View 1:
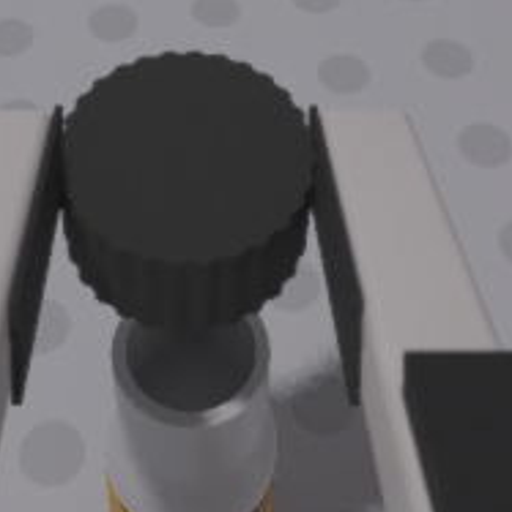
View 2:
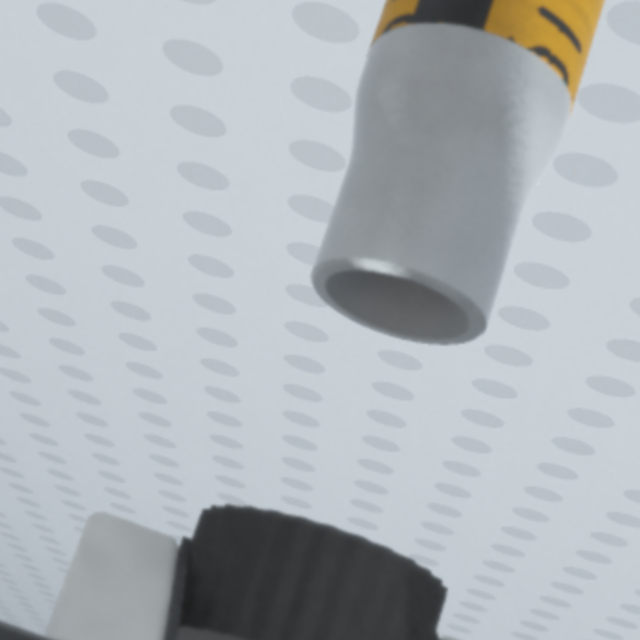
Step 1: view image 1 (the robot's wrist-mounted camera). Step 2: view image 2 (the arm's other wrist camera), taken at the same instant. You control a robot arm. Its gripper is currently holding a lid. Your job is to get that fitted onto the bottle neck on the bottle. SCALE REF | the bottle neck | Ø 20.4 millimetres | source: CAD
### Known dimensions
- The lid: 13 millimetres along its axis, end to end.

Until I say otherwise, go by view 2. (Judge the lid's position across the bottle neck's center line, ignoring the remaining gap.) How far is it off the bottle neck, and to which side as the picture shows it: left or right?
1 mm to the right

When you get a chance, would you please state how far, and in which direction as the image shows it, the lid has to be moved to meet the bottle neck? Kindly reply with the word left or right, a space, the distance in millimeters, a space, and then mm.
left 1 mm
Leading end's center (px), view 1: (185, 219)
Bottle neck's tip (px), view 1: (191, 348)
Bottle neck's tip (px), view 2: (396, 305)
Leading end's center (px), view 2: (322, 554)
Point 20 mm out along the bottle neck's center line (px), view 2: (343, 471)
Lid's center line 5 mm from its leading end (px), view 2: (308, 598)
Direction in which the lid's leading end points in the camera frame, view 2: [0.31, -0.91, 0.28]
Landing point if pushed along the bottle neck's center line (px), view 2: (402, 307)
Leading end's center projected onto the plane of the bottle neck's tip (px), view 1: (185, 349)
